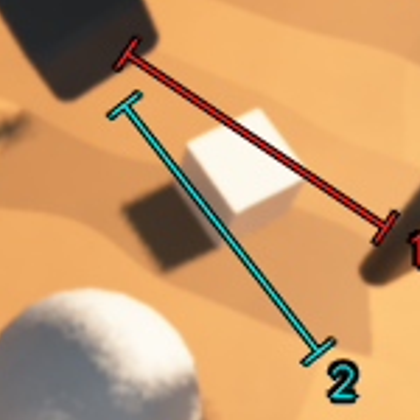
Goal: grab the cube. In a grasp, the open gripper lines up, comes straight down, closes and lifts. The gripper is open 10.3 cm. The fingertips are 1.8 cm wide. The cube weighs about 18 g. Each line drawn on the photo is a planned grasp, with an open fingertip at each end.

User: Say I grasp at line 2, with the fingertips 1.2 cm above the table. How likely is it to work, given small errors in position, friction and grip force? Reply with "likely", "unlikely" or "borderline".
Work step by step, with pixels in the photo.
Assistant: Open fingertips: [124, 105] and [318, 351]
Way in: clear.
The fingers overlap it by 1.6 cm from their tips.
Width at the pads: 2.7 cm
Once gripped, the pads press on it head-on.
Weight: about 18 g
Center of mass: [238, 179], 1.2 cm horizontally from the middle of where it's gripped
The pads can hold that.
Answer: likely
